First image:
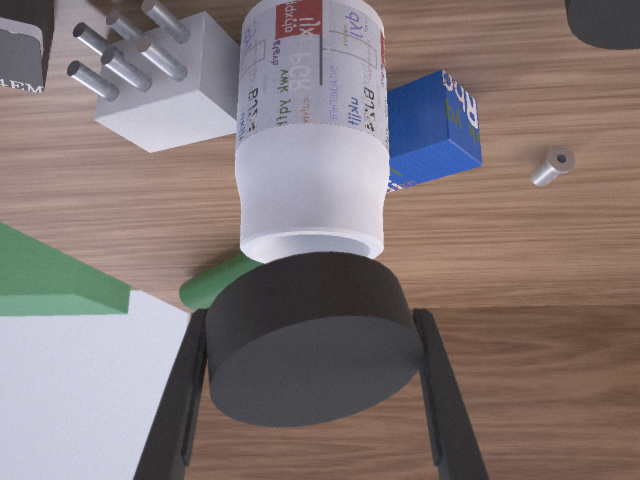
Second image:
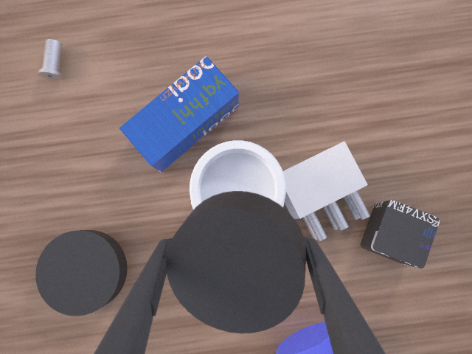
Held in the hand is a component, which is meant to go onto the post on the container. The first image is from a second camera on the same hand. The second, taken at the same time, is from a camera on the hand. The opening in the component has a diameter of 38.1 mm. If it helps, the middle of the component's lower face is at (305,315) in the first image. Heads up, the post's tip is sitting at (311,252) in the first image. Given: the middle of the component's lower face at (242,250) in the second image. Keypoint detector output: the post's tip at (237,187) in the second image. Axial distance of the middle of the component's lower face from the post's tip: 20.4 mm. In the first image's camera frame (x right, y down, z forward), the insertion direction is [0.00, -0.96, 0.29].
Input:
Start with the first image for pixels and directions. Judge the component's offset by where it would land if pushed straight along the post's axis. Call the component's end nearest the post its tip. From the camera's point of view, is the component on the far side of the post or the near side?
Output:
The near side

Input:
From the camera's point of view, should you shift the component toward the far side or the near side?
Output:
The far side

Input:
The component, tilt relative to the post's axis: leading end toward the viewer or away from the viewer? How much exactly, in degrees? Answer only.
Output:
25 degrees away

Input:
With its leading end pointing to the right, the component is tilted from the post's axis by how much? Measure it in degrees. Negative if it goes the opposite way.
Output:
-11

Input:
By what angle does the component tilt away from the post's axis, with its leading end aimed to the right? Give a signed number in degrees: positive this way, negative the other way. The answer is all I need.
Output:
-11
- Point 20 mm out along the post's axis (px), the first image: (311,328)
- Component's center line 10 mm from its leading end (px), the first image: (314,357)
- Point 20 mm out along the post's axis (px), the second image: (237,182)
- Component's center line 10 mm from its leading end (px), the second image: (236,265)
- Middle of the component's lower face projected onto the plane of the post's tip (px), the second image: (241,247)
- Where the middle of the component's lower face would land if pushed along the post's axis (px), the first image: (306,224)
